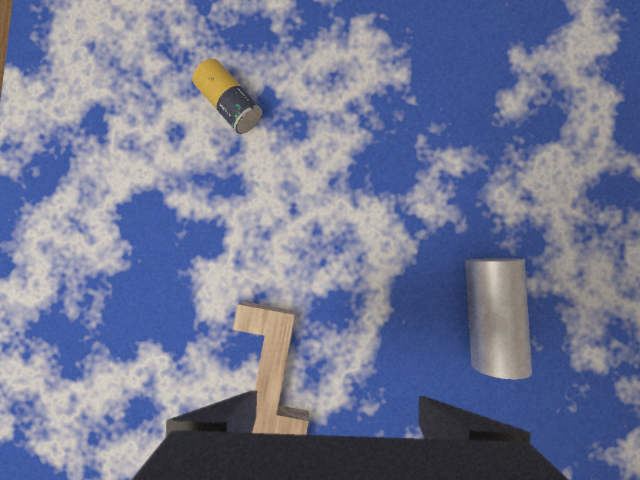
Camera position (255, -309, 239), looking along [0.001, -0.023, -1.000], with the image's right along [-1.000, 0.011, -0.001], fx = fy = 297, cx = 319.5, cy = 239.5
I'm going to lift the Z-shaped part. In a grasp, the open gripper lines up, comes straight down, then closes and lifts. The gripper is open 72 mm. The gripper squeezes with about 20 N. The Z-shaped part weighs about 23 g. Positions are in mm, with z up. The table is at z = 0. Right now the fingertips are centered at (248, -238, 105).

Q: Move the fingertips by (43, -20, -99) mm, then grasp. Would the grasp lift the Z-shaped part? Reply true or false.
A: true

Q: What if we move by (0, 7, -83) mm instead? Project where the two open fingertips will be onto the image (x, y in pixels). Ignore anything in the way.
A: (281, 353) and (380, 357)

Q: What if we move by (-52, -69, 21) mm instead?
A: (381, 247) and (571, 253)

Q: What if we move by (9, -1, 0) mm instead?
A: (235, 402) and (397, 407)

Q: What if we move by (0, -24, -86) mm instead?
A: (281, 309) and (379, 312)

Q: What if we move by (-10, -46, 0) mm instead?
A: (277, 300) and (437, 305)

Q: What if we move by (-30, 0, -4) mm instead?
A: (323, 398) and (480, 403)

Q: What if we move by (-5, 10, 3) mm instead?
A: (266, 430) and (431, 436)
